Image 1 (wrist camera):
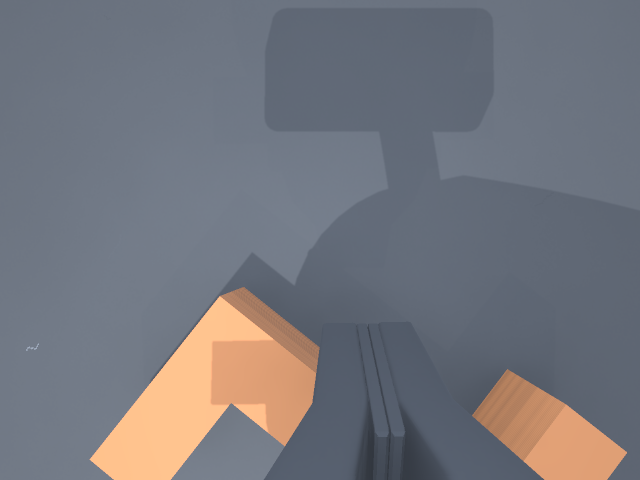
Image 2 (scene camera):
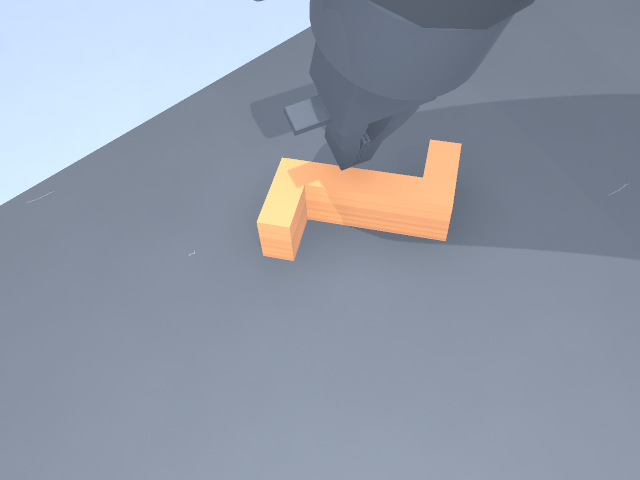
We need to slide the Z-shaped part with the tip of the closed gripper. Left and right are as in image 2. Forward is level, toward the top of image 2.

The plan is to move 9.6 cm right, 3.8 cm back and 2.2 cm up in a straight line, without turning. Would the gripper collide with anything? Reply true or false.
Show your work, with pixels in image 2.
Path of the gripper's tip: [347, 147] to [536, 160]
Height above the table: 3.7 cm to 5.9 cm
Nothing is in the way.
Answer: false
